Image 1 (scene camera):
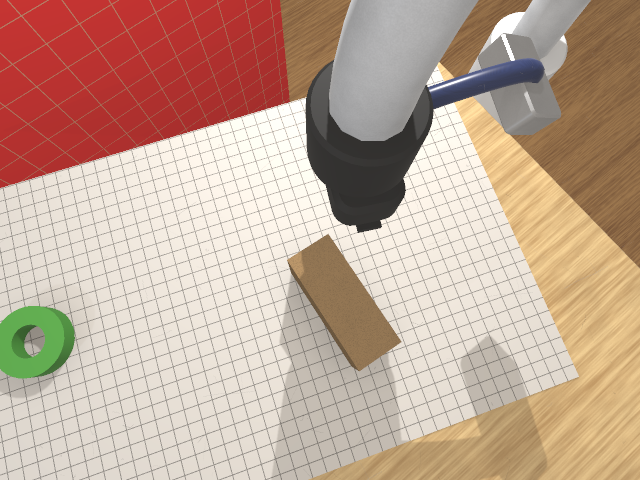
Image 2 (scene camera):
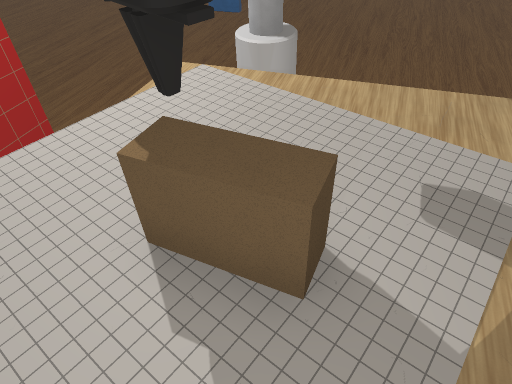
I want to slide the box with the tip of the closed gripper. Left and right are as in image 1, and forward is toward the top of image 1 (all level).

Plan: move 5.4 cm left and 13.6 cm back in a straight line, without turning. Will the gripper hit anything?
Yes
